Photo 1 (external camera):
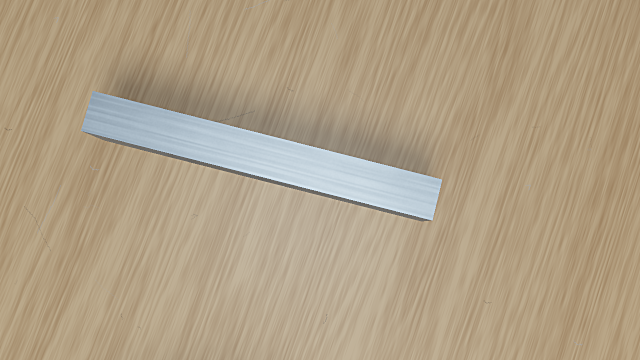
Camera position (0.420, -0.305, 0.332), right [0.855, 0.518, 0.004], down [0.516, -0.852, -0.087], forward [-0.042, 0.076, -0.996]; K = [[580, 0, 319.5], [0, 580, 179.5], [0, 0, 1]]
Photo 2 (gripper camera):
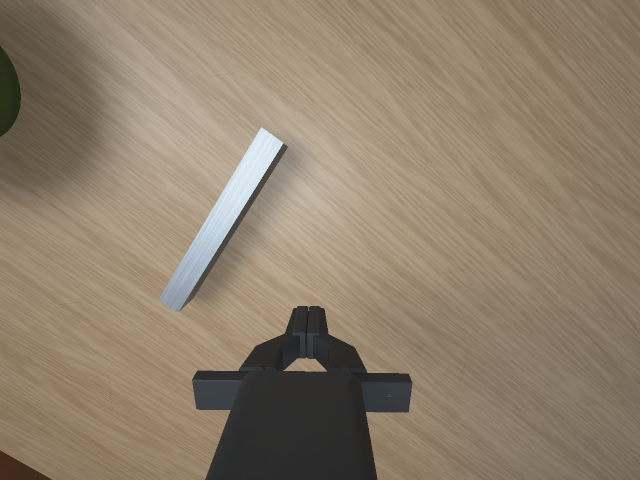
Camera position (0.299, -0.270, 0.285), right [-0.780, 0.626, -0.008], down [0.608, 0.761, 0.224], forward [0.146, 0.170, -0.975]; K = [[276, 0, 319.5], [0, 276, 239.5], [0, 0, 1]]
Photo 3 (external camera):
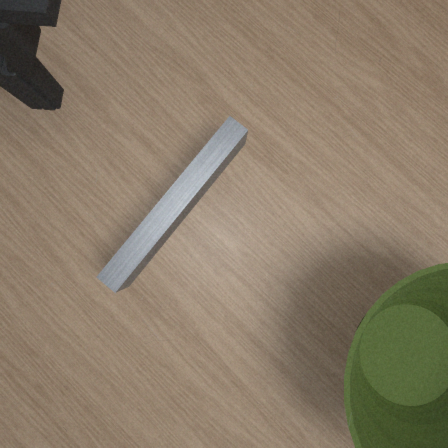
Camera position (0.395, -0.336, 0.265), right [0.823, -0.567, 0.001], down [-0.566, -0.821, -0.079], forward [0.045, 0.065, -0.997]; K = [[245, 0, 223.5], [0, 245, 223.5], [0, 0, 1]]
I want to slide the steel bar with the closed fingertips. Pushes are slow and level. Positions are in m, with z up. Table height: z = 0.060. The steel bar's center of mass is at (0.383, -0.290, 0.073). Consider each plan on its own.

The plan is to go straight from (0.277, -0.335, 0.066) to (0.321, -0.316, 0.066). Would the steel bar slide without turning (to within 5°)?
Yes

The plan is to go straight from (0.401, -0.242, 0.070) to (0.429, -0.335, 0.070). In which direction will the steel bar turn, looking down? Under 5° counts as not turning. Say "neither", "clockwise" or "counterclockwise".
clockwise

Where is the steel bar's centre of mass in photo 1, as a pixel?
(264, 158)

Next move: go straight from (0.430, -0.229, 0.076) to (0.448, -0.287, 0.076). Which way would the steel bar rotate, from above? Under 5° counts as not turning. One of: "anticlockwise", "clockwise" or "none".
clockwise

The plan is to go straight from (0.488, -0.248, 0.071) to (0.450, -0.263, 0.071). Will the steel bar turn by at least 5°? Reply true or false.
false

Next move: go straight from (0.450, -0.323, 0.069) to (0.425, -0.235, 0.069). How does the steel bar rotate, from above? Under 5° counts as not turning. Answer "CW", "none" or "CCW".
CCW
